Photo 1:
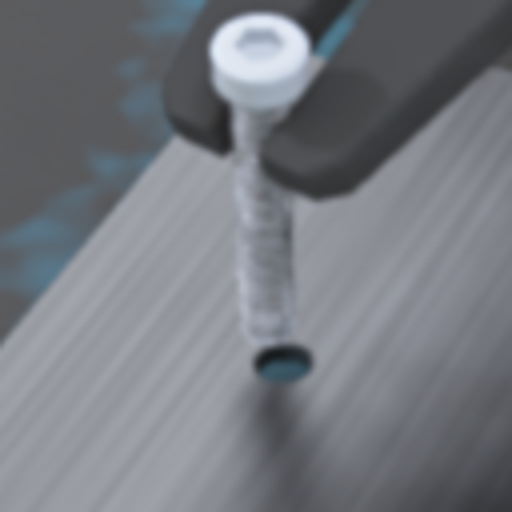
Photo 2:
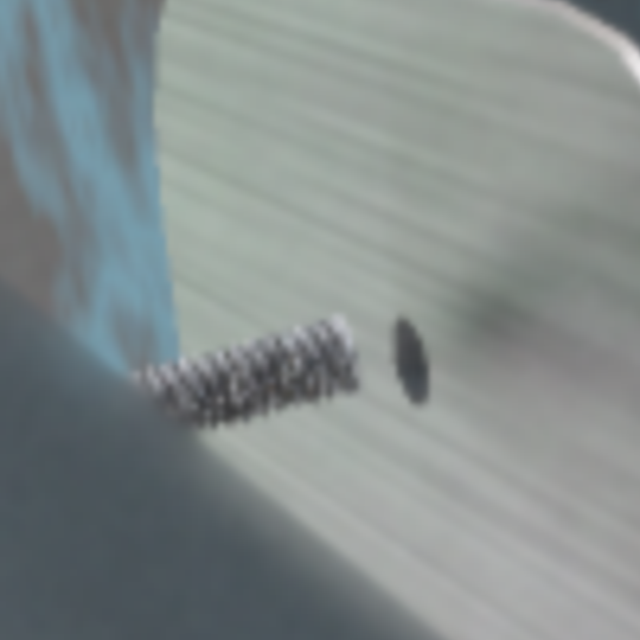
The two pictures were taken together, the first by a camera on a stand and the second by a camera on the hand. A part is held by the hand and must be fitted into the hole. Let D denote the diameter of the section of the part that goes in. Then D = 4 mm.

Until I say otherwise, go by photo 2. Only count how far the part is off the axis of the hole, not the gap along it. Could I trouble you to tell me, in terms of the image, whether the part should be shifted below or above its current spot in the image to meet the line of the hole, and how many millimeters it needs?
Below, 1.0 mm
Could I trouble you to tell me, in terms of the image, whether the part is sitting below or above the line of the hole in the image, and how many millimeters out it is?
Above, 1.0 mm
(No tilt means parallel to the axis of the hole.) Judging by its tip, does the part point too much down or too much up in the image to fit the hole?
up
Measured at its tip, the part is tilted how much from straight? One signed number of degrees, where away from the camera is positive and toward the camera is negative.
-8.7°
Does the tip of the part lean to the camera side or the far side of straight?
It leans to the camera side, by 8.7°.
